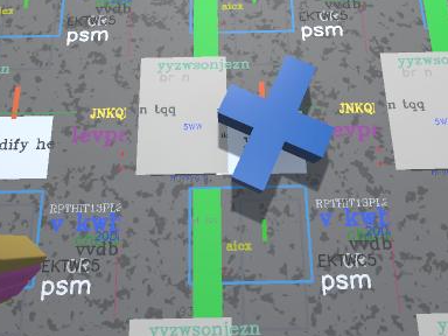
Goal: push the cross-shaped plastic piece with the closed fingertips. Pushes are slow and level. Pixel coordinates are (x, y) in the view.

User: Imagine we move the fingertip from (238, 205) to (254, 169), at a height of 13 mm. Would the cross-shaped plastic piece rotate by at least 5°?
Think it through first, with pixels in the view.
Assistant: In the view, it goes mostly up.
The center of mass is at (273, 124).
The push's line passes through the center of mass.
Pushing up, through the center of mass, slides it with almost no turn.
Answer: No
